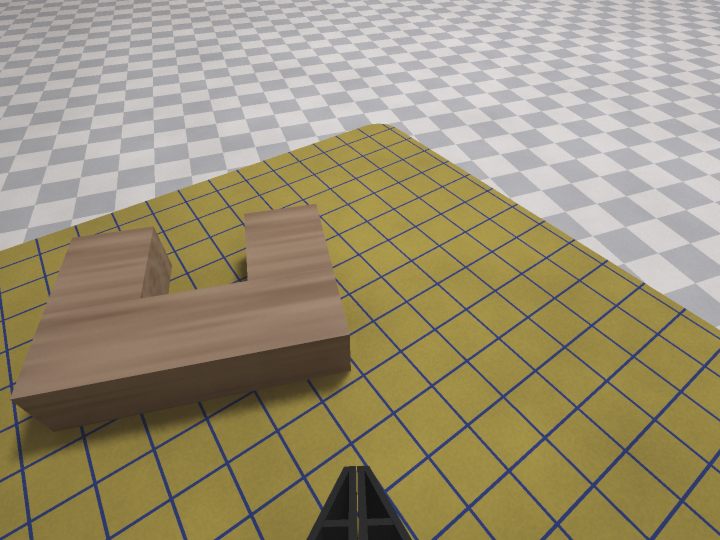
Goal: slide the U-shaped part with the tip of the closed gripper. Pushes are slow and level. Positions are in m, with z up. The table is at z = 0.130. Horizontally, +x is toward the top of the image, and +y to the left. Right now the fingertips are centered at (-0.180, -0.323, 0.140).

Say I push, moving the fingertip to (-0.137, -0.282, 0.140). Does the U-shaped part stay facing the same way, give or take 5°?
Yes

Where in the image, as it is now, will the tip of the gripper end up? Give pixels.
(213, 329)
